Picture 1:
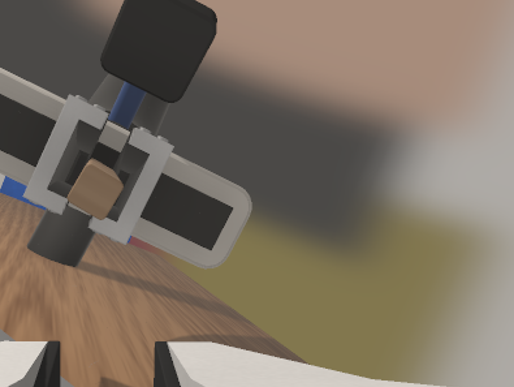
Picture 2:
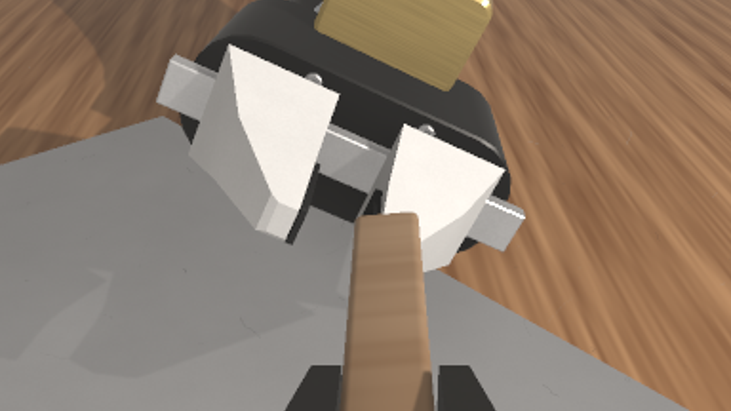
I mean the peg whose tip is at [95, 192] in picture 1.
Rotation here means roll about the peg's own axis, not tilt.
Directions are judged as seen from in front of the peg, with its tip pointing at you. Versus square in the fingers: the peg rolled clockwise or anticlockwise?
clockwise

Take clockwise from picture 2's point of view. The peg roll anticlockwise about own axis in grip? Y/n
yes

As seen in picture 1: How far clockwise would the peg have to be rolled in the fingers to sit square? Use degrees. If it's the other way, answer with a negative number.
-5
